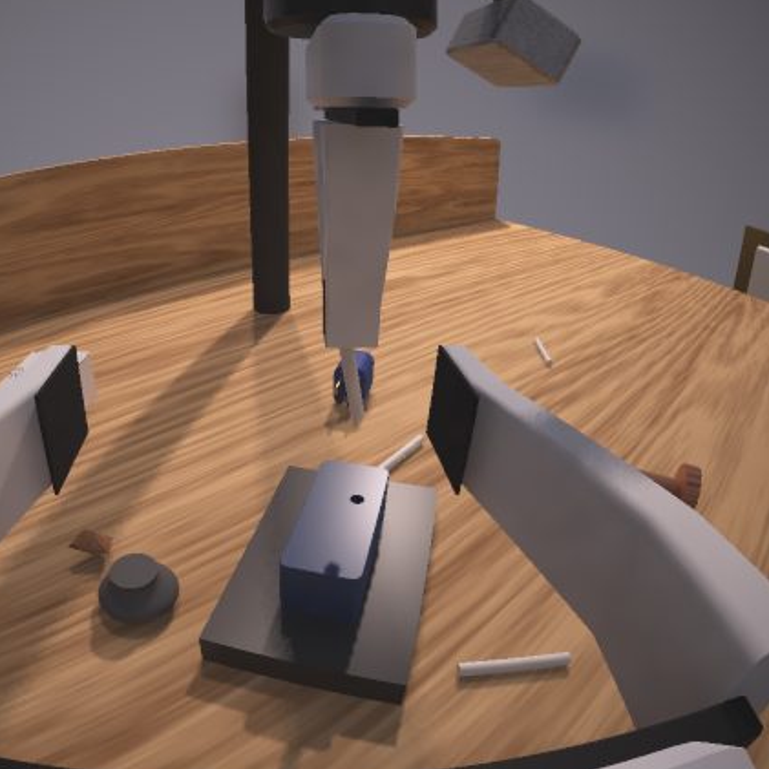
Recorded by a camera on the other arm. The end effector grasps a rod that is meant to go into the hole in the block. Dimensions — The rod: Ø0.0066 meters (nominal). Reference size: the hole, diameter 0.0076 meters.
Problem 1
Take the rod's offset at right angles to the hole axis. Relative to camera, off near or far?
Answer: Far

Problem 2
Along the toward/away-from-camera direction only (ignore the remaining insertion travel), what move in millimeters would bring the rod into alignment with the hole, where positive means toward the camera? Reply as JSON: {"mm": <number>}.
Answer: {"mm": 7.0}

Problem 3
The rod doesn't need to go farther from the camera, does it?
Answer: No, it doesn't.

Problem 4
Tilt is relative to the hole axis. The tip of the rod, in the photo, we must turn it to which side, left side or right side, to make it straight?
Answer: left

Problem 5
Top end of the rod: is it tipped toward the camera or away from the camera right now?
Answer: toward

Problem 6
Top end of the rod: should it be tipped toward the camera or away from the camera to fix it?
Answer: away

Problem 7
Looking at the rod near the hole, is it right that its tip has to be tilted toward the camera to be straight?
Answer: Yes

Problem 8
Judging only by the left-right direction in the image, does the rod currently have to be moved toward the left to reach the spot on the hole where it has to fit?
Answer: No

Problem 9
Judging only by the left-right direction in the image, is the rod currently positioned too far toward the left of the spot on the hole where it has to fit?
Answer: Yes

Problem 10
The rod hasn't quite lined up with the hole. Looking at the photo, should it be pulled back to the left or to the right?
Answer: It should be pulled back to the right.
